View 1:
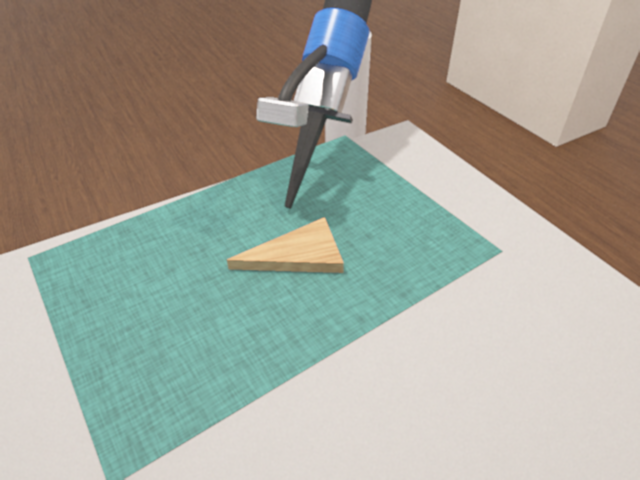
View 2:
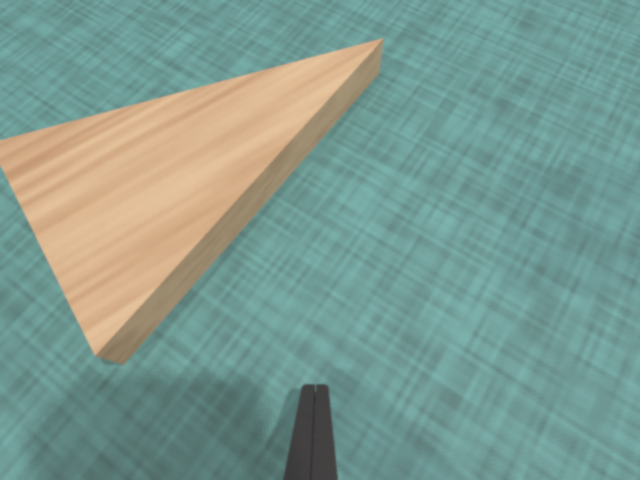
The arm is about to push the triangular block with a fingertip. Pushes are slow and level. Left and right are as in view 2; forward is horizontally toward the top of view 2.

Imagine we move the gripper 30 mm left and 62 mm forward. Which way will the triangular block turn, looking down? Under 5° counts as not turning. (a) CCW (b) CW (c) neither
a

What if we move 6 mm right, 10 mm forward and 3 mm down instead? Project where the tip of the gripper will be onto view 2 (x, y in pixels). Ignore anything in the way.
[340, 356]
